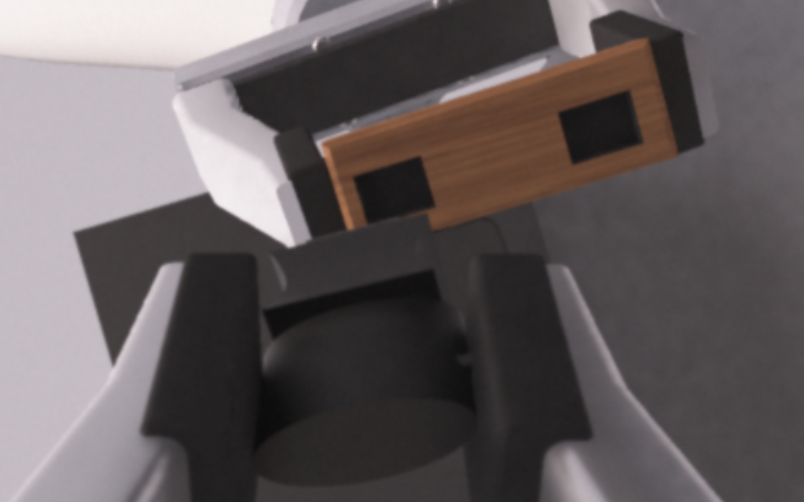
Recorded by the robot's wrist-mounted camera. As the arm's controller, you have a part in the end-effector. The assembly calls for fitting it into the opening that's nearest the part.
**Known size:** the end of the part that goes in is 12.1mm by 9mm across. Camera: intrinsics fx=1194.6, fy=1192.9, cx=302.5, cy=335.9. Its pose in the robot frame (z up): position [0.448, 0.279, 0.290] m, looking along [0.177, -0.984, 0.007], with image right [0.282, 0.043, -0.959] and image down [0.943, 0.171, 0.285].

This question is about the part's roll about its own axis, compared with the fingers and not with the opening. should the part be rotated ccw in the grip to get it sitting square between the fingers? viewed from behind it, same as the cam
no

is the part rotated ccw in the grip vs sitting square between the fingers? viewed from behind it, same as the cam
yes

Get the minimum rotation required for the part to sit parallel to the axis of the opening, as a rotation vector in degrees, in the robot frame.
[-2, -3, 19]

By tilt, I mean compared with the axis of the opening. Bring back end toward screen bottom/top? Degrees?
Toward screen top, 19°

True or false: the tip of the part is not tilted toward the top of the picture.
False

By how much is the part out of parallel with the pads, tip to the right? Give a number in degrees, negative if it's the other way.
0

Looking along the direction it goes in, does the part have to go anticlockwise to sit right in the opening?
Yes

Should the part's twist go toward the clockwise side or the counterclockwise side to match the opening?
counterclockwise

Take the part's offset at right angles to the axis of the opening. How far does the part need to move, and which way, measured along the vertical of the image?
1.6 mm toward the top

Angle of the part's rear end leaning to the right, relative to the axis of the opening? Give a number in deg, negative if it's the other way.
4

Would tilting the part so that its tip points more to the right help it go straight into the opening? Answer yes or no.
yes

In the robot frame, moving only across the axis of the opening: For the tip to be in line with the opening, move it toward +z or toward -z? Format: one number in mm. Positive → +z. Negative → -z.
-2.1

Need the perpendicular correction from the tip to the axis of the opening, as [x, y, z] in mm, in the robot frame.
[-1.1, 0.3, -2.1]

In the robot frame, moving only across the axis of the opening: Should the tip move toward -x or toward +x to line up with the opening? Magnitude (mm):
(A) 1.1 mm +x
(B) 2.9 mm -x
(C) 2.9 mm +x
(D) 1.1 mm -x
D

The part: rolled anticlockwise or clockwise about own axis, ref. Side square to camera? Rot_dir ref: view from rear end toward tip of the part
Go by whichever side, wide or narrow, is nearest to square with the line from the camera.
anticlockwise

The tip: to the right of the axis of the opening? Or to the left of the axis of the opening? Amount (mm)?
1.7 mm left

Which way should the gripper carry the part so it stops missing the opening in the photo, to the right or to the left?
It should carry it to the right.
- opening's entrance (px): [394, 192]
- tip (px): [362, 257]
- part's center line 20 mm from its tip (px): [362, 342]
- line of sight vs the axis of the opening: 6°
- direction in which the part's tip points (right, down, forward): [0.04, -0.53, 0.85]
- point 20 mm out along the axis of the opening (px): [390, 203]

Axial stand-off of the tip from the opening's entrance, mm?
Hard to tell from nearly end-on: about 62 to 85 mm. A side view would help.
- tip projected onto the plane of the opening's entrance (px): [384, 200]
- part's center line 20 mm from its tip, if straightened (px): [351, 285]
